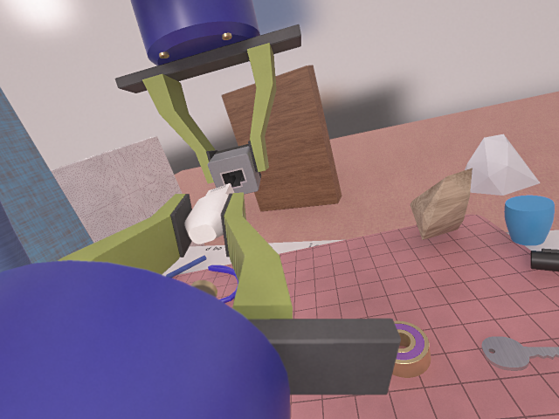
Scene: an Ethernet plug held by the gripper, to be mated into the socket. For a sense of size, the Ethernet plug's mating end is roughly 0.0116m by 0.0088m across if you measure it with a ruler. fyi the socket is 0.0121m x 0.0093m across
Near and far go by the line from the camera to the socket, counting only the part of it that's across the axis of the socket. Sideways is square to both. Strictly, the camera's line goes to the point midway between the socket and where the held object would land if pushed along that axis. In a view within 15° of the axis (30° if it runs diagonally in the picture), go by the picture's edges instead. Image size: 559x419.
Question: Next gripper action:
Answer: Roll the Ethernet plug 6° clockwise, as seen from its tail end. Shift the Ethernet plug 2 mm right and 1 mm away from the camera. Then slide it straight in.

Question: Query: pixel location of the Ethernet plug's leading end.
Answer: (222, 192)

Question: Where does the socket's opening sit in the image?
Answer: (233, 177)

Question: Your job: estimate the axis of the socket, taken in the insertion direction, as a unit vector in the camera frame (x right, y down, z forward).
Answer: [0.02, -0.46, 0.89]

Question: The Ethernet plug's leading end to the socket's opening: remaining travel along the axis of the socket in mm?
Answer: 25 mm

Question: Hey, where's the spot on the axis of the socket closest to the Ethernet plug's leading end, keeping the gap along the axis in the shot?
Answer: (225, 195)

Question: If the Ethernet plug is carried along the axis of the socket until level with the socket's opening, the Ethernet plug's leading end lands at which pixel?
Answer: (230, 174)
